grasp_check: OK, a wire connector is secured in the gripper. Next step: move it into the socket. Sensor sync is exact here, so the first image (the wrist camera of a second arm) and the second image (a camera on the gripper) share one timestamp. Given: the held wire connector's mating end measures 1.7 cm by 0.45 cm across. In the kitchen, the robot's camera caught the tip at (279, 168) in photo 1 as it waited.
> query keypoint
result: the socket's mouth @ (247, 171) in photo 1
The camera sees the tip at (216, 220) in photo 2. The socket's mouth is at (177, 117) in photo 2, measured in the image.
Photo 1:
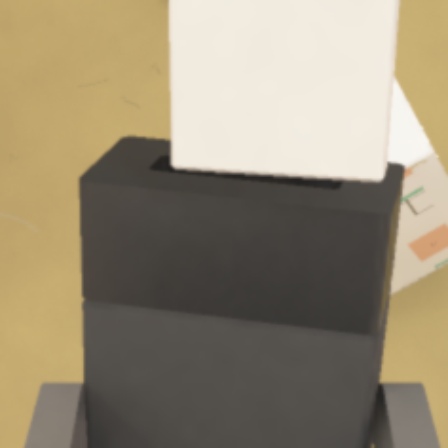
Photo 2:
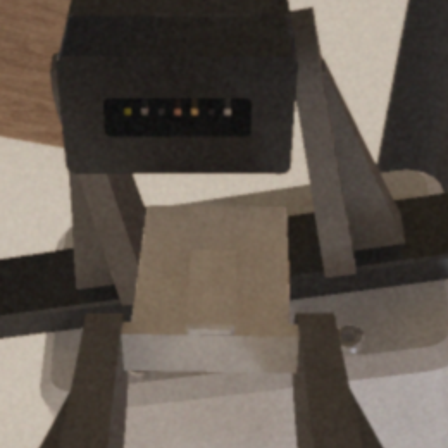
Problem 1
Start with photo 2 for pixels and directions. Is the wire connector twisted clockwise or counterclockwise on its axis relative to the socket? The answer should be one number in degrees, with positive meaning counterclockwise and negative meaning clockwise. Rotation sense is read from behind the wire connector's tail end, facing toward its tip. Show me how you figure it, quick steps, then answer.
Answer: Across its tip, its midline runs from (147, 219) to (285, 220)
Matched to the socket, that would run from (147, 218) to (285, 221)
So it's rolled about 1° counterclockwise
So: 1

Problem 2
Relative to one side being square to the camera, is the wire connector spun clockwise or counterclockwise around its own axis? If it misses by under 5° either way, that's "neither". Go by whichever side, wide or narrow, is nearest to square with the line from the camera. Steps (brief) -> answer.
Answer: Across its tip, its midline runs from (147, 219) to (285, 220)
Square to the camera, that would run from (147, 216) to (285, 223)
So it's rolled about 2° counterclockwise
So: neither

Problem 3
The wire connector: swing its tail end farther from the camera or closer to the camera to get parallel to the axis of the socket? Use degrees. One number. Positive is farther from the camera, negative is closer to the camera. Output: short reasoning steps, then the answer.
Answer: If it were straight, the wire connector would be seen about 33° from end-on
It's seen about 33° from end-on
Its tail end leans 33 - 33 = 0°
So: 0

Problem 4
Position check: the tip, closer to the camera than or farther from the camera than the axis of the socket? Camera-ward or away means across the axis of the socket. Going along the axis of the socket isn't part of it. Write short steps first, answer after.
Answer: Photo 2: tip at (216, 220), socket at (177, 117)
Photo 1: tip at (279, 168), socket at (247, 171)
Let g be the gap along the axis, d the offset away from photo 2's camera, and s the offset to the right in photo 2
s ≈ 4.8 mm
In photo 2 it looks 12.0 mm out along the axis: 0.47 g + 0.88 d - 0.03 s = 12.0
In photo 1 it looks 0.4 mm out along the axis: 0.96 g - 0.29 d - 0.06 s = 0.4
Solving: g = 4.2 mm, d = 11.6 mm
So: farther

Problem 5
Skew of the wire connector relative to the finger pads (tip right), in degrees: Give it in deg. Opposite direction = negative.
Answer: 2

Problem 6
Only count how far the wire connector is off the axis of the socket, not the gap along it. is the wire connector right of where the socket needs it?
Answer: yes

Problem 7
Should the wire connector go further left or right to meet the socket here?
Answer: left
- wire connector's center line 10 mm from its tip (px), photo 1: (283, 38)
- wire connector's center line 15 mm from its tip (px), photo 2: (212, 293)
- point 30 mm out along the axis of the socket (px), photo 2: (171, 265)
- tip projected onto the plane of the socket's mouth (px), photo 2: (216, 201)
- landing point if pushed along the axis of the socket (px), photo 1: (276, 218)
